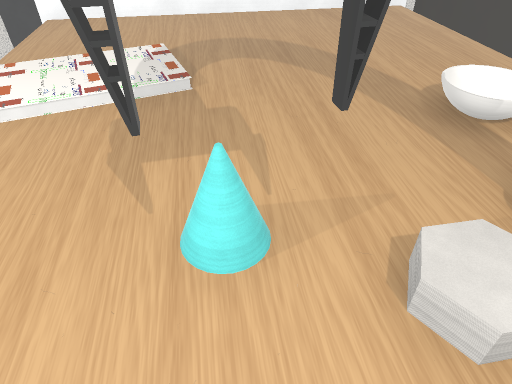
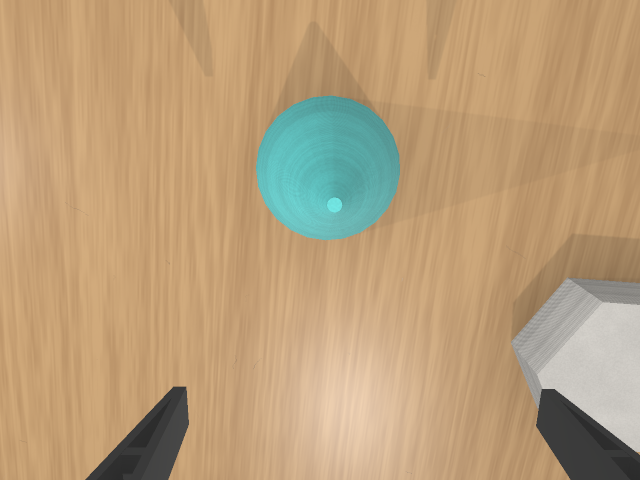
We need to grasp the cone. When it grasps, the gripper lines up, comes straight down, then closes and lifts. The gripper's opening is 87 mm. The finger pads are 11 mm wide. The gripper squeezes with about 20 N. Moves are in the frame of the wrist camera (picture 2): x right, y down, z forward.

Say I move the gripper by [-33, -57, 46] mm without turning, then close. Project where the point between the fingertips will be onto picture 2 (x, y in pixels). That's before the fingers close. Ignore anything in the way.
[256, 195]

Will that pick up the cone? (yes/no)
yes

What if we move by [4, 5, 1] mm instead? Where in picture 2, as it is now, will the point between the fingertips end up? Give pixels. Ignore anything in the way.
[381, 426]
